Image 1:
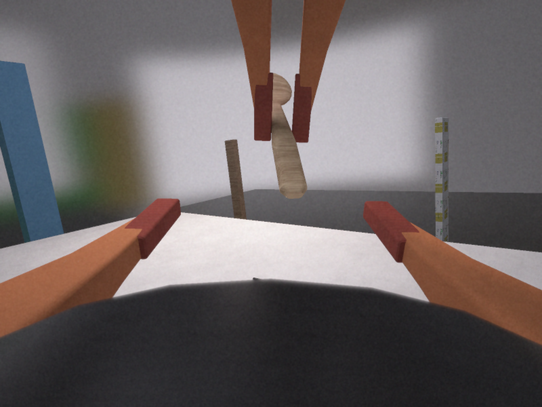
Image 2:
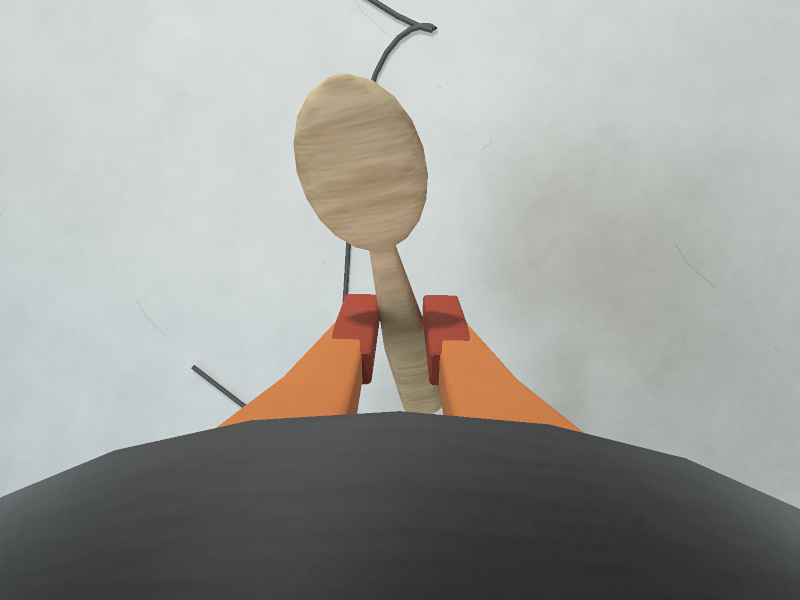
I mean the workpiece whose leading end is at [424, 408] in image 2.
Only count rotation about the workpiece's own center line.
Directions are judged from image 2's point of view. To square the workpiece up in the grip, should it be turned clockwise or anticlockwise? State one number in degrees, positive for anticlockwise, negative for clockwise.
-4

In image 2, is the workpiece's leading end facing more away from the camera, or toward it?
Away
